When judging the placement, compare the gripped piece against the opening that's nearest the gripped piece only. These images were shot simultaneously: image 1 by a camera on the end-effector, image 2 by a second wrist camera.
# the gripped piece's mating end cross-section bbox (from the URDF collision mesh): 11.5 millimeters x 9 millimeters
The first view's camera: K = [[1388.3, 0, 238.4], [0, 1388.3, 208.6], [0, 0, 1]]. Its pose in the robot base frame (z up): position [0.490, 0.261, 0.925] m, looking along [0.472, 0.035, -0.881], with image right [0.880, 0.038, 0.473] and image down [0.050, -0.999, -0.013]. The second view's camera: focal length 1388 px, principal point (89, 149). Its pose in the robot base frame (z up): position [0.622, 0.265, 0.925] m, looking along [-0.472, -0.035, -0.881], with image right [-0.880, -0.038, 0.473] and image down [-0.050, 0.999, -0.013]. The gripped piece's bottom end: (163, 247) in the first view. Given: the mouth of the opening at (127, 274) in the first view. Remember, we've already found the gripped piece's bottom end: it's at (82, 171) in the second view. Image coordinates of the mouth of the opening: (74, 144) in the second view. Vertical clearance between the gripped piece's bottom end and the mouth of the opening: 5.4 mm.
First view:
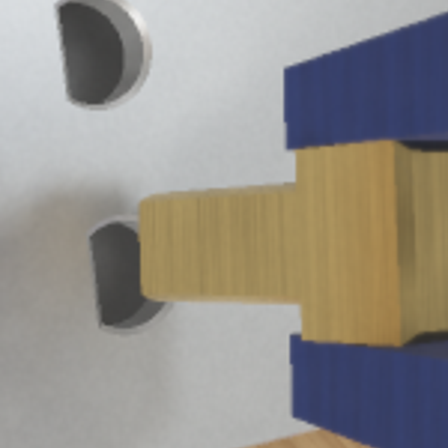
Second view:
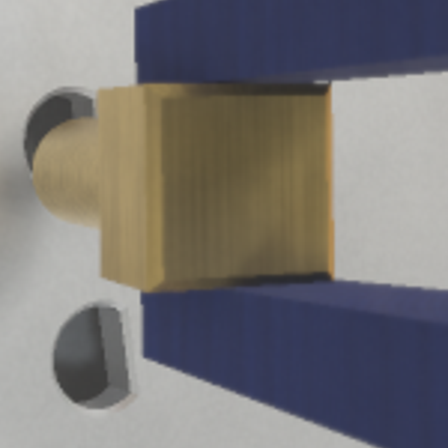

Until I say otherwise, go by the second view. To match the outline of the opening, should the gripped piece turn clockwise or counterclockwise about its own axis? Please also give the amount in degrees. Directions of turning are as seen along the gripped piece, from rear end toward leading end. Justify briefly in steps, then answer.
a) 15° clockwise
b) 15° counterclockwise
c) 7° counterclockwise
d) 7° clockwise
Across its leading end, its midline runs from (81, 118) to (83, 224)
Matched to the opening, that would run from (75, 119) to (89, 223)
So it's rolled about 7° clockwise
=> c

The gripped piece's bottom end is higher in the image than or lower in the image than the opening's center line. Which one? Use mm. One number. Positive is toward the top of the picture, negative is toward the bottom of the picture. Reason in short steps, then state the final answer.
Leading end at (82, 171), opening at (74, 144)
Gap along the axis ≈ 5.4 mm
Pushed straight in, it lands at (59, 171)
Its miss has a component of 26.9 px toward the bottom of the picture
Scale that way ≈ 8.99 px/mm
Offset = 26.9 / 8.99 = 3.0 mm
=> -3.0

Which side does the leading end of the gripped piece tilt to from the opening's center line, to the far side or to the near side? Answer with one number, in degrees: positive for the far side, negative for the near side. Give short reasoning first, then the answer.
If it were straight, the gripped piece would be seen about 28° from end-on
It's seen about 17° from end-on
Its rear end leans 28 - 17 = 11° to the near side, so its leading end points to the far side
=> 11

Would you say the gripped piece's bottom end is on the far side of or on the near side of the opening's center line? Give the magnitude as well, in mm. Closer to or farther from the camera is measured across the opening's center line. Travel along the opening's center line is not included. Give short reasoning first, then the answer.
The second view: leading end at (82, 171), opening at (74, 144)
The first view: leading end at (163, 247), opening at (127, 274)
Let g be the gap along the axis, d the offset away from the second view's camera, and s the offset downward in the second view
s ≈ 3.0 mm
In the second view it looks 0.8 mm out along the axis: 0.46 g + 0.89 d - 0.02 s = 0.8
In the first view it looks 3.6 mm out along the axis: 0.4 g - 0.91 d - 0.09 s = 3.6
Solving: g = 5.5 mm, d = -1.9 mm
=> 1.9 mm to the near side
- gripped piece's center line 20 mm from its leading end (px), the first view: (289, 243)
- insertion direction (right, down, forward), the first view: [-0.47, 0.01, 0.88]
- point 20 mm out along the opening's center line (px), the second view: (167, 141)
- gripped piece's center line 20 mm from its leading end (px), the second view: (146, 177)
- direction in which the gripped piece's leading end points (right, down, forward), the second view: [-0.30, -0.01, 0.95]
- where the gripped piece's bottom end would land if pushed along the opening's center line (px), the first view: (142, 246)
